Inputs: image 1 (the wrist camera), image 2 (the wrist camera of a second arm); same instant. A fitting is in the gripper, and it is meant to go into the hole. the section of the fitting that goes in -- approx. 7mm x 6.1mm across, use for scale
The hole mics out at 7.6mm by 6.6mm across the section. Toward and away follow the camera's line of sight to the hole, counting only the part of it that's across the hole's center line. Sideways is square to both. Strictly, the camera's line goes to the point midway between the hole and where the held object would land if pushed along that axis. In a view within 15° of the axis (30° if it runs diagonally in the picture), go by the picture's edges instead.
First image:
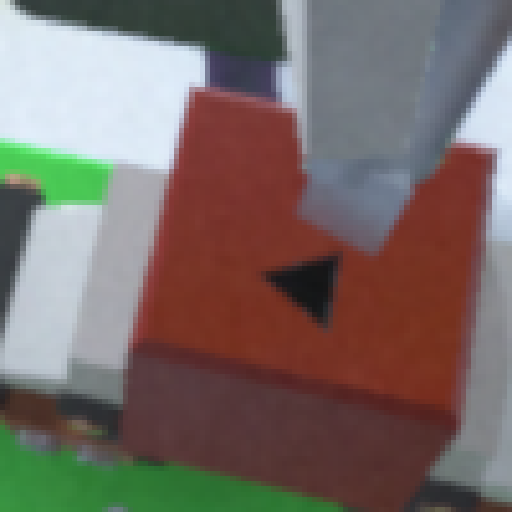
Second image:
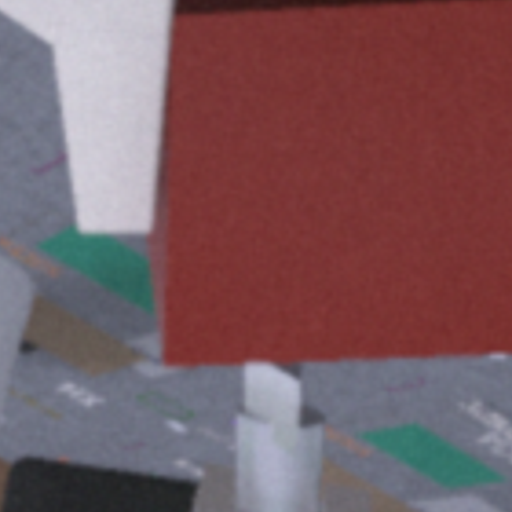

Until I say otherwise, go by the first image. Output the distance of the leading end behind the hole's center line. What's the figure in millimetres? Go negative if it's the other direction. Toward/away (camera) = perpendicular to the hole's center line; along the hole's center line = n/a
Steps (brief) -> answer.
The first image: leading end at [344, 216], hole at [309, 285]
The second image: leading end at [283, 356], hole at [301, 226]
Let g be the gap along the axis, d the offset away from the first image's camera, and s the offset to the right in the first image
s ≈ 0.7 mm
In the first image it looks 6.1 mm out along the axis: 0.39 g + 0.92 d - 0.01 s = 6.1
In the second image it looks 14.3 mm out along the axis: 0.77 g + 0.58 d - 0.26 s = 14.3
Solving: g = 20.3 mm, d = -2.0 mm
Answer: -2.0

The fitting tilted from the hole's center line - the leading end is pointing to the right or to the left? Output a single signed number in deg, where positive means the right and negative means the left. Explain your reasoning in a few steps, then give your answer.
Leading end at [344, 216]
30 mm back along its center line: [440, 25]
If it were straight, that would be at [414, 24]
The difference has a component of 24.4 px to the right
At about 16.32 px/mm, that's 24.4 / 16.32 = 1.5 mm
Its back end leans asin(1.5 / 30) = 3° that way, so its leading end points to the left
Answer: -3

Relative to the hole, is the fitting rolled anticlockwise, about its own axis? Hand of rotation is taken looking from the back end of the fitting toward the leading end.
Yes

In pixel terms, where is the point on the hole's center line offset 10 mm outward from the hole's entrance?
[324, 243]

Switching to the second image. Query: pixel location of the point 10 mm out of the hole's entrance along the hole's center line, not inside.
[291, 301]

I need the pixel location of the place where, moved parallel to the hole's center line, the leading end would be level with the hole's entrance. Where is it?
[302, 213]

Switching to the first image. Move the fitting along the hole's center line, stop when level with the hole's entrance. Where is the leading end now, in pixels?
[311, 305]

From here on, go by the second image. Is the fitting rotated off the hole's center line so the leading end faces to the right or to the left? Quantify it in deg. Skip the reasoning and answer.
Left, 3°

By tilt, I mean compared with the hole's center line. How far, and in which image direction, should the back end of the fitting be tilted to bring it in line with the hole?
3° to the left
